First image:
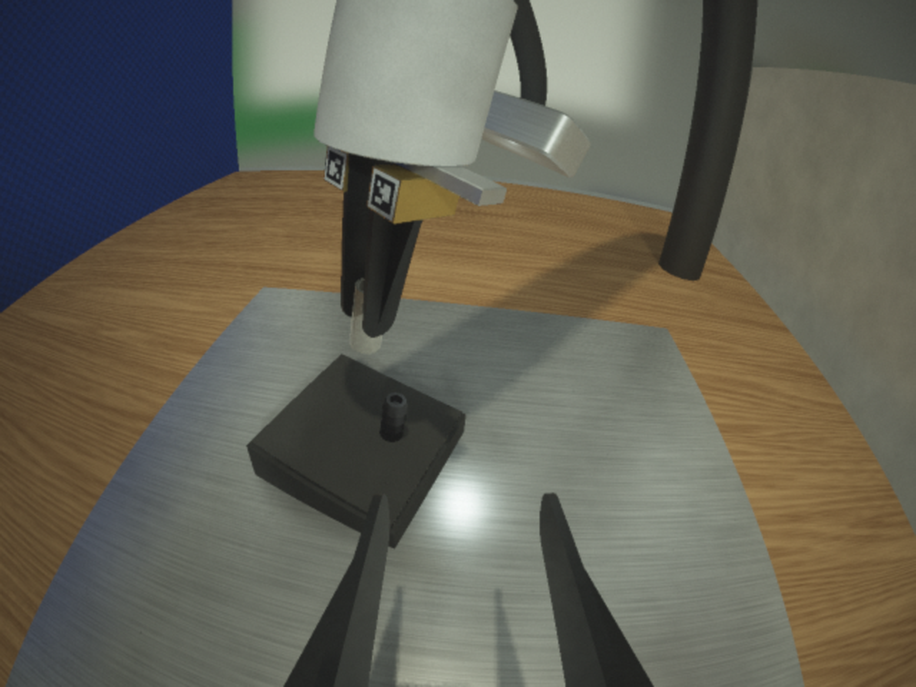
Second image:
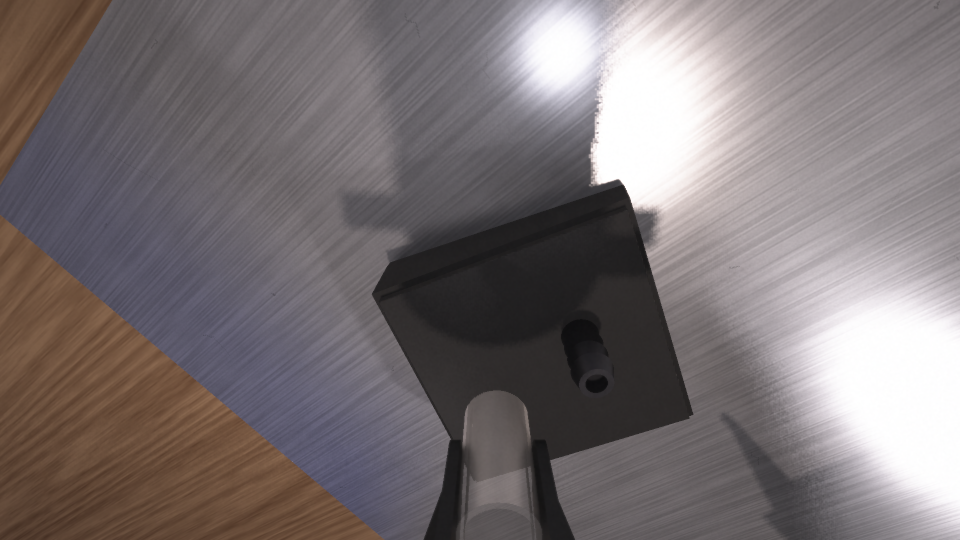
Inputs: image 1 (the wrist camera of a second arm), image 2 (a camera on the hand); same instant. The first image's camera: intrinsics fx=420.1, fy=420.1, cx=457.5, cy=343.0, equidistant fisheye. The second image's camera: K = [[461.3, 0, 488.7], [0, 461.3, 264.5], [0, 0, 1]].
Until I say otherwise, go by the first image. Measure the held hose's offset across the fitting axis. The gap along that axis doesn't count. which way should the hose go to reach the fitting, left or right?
right

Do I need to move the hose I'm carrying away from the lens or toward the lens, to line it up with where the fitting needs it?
I need to move it toward the lens.
